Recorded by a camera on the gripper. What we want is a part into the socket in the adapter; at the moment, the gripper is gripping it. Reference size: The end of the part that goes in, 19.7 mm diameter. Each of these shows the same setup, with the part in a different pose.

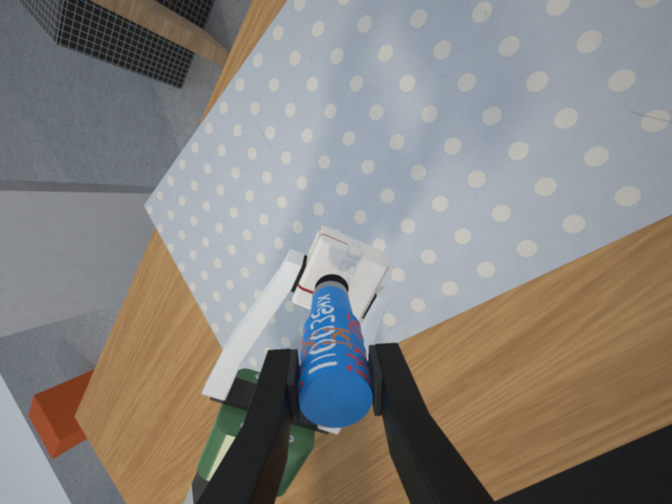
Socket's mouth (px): (331, 289)
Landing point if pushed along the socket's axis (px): (329, 287)
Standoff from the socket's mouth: 11.9 mm

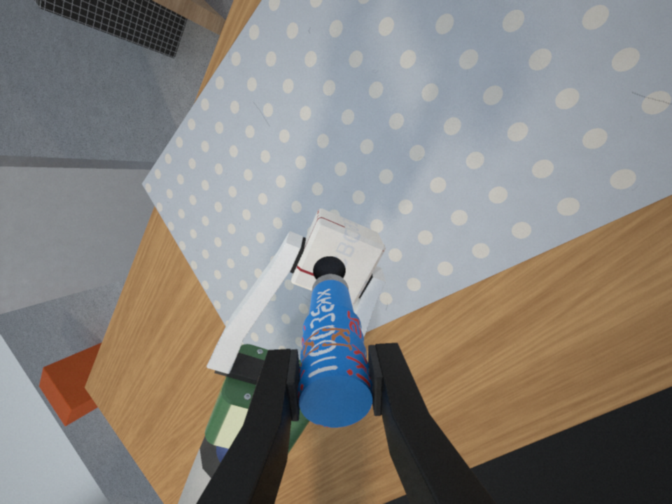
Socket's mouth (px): (329, 271)
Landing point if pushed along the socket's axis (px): (329, 271)
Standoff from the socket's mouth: 21.7 mm

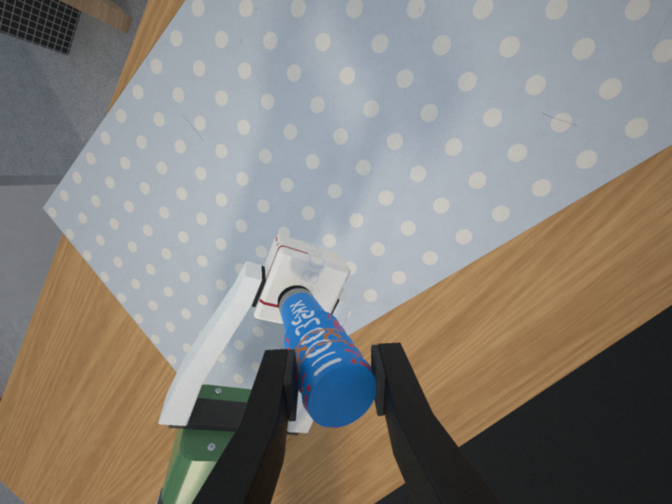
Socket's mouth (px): (295, 300)
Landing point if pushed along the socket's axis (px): (294, 295)
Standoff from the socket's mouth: 10.1 mm

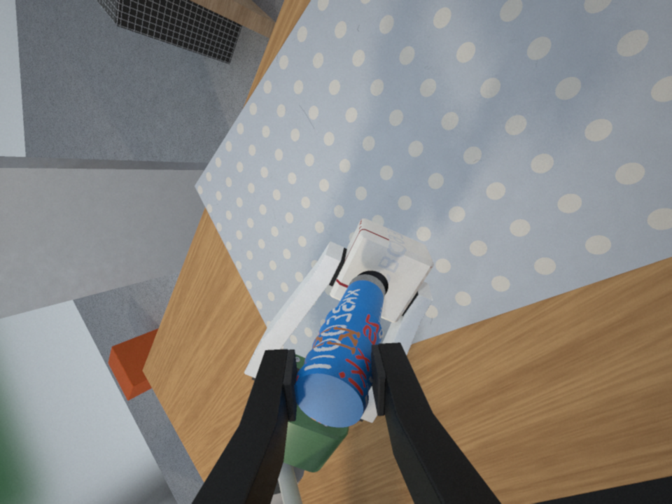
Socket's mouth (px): (370, 286)
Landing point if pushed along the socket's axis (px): (366, 281)
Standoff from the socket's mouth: 9.7 mm
